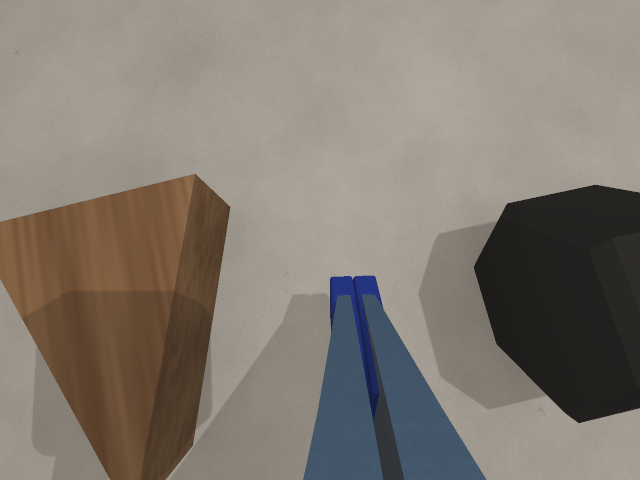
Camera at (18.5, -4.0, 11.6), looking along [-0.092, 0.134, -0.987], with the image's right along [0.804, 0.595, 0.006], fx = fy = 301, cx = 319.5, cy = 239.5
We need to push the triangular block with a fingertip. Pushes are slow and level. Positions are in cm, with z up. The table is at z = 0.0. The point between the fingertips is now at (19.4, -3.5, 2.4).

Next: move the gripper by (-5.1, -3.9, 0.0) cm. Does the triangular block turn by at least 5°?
No.

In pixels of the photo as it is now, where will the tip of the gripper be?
(137, 297)

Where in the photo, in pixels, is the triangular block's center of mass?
(138, 294)

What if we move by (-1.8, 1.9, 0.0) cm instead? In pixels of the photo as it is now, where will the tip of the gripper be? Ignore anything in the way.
(340, 212)

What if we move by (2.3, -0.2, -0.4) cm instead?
(407, 345)
